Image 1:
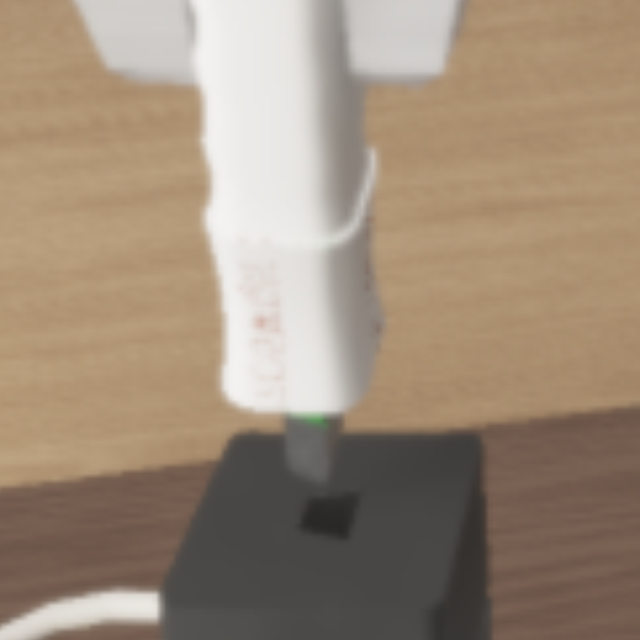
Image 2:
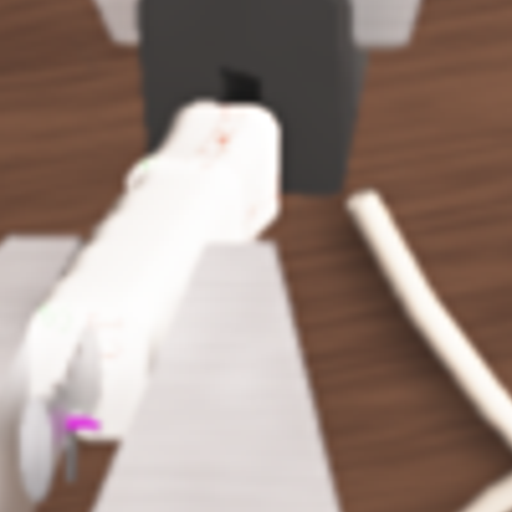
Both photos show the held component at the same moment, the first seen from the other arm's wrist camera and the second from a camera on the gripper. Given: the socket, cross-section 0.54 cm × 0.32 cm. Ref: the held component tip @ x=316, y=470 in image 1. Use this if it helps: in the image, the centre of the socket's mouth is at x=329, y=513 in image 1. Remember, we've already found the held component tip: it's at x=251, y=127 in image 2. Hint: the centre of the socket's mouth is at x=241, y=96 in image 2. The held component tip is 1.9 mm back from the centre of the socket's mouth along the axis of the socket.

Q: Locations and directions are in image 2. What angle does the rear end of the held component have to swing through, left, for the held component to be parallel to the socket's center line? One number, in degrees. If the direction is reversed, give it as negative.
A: -7
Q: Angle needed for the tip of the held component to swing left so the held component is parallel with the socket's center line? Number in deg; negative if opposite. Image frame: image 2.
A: 7
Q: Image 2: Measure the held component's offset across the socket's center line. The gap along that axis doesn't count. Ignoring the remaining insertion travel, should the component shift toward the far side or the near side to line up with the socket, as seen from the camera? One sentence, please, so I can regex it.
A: It should shift toward the near side.
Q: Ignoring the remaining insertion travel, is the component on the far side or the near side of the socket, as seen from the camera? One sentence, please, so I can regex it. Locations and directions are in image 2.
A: It is on the far side.
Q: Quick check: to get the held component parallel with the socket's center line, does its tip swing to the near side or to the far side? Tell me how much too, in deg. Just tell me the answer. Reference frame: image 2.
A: Near side, 11°
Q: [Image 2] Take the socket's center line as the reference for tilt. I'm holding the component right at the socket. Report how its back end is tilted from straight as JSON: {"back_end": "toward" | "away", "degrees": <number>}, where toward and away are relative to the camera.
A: {"back_end": "toward", "degrees": 11}
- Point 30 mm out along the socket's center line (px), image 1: x=291, y=59
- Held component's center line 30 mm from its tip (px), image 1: x=284, y=72
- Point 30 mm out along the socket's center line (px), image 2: x=174, y=320
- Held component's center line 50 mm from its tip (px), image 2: x=63, y=408
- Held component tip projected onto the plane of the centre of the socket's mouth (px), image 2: x=255, y=114
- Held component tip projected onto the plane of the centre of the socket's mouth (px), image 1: x=318, y=497
